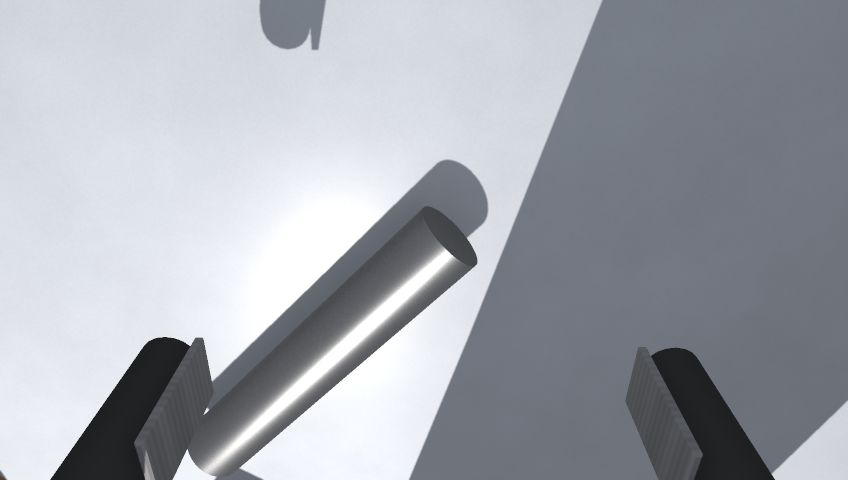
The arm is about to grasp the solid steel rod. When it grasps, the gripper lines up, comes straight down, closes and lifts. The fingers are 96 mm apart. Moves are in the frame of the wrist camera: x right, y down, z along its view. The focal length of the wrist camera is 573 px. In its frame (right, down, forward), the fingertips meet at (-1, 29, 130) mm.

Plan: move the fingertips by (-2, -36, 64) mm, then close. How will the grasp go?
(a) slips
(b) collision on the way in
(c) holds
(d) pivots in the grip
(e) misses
a
